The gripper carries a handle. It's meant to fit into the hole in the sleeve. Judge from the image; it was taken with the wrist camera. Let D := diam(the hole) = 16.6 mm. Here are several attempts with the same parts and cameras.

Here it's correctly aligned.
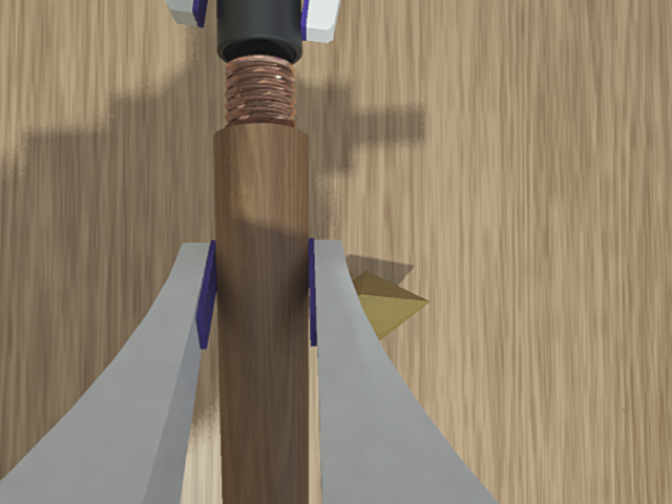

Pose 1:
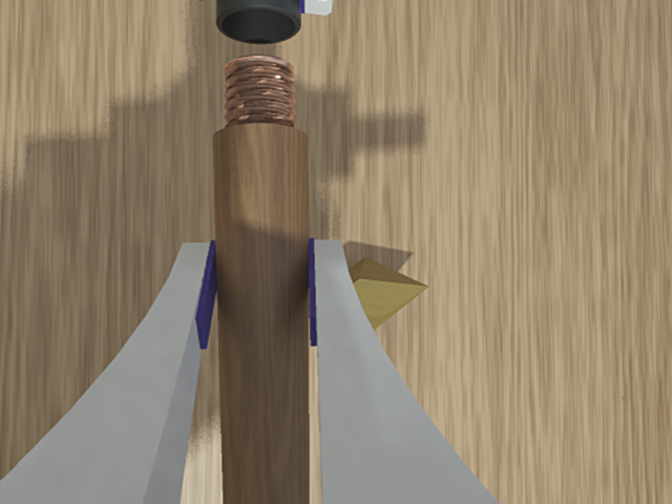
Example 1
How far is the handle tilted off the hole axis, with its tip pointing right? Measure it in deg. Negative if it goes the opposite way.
0

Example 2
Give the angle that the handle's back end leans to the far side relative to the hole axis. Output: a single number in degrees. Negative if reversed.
0

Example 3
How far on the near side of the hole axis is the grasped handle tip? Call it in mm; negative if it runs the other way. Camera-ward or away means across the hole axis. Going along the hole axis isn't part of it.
0.1
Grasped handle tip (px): [259, 68]

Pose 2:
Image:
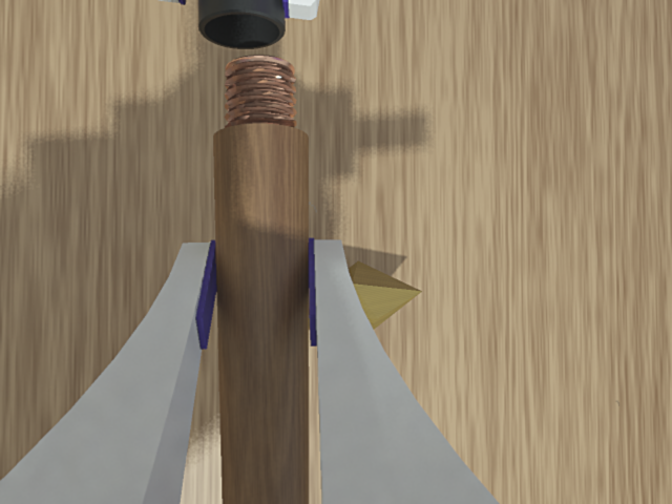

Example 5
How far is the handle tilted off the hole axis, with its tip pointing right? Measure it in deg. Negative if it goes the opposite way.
0

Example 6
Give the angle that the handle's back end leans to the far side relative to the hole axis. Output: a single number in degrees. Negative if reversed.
0

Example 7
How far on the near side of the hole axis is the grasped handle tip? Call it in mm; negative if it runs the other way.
-1.6
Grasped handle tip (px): [260, 68]

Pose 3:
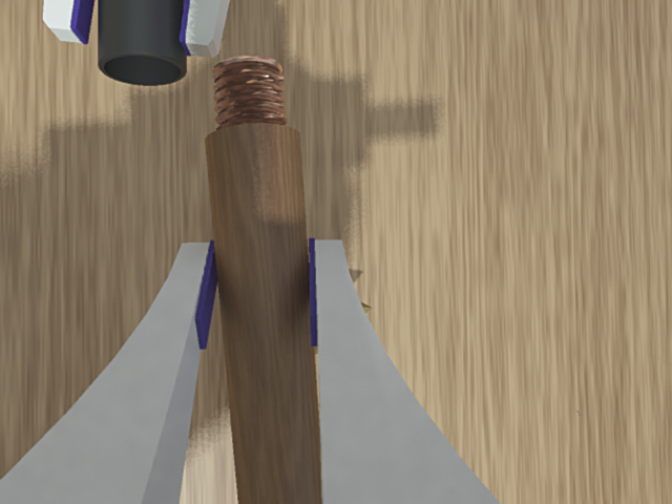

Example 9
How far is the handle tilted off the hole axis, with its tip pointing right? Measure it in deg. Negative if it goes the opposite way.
-3

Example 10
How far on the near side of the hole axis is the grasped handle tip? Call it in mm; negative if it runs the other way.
5.0
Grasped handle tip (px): [247, 68]

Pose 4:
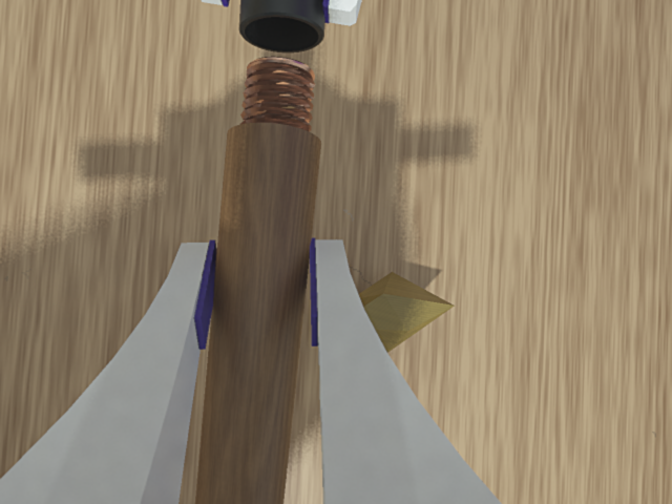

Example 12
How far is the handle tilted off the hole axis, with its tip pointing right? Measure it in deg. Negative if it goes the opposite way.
3

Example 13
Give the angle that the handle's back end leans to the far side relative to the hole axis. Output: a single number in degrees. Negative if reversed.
-1

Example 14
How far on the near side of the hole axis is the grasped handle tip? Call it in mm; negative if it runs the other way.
-2.1
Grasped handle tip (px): [281, 70]

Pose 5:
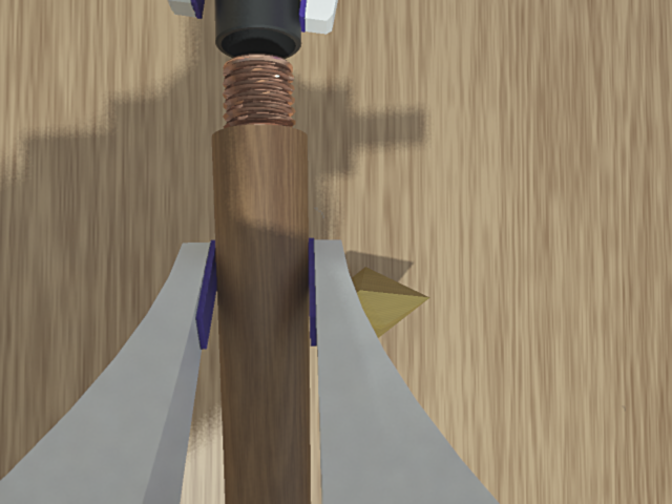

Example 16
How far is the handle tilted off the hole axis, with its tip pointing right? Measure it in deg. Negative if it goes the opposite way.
-1

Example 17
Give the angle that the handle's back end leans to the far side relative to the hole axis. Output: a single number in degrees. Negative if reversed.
2

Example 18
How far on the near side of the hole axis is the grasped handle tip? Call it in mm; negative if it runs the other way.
0.2
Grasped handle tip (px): [258, 66]

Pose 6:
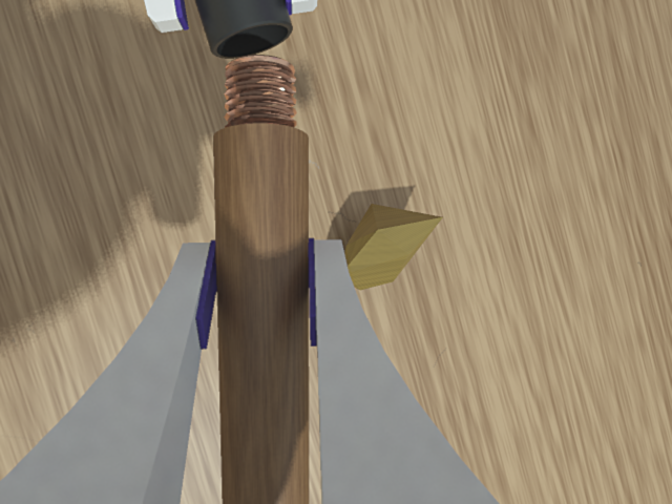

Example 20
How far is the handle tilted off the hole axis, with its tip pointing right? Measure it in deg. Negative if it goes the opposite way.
16

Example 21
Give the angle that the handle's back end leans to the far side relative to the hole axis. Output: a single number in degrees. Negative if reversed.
-7

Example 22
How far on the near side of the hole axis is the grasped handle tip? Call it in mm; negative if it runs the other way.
0.0
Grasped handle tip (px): [260, 68]

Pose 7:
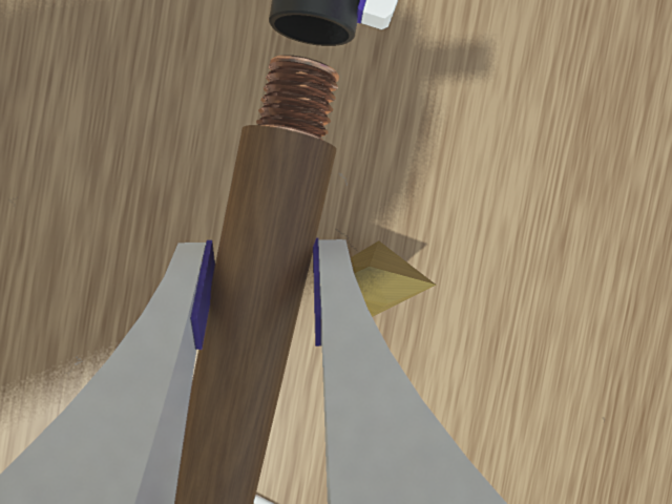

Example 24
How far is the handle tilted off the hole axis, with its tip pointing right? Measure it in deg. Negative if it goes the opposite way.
3

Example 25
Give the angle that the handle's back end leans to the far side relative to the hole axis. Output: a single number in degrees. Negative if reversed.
0

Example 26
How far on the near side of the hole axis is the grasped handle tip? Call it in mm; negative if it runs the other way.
0.2
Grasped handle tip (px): [305, 67]
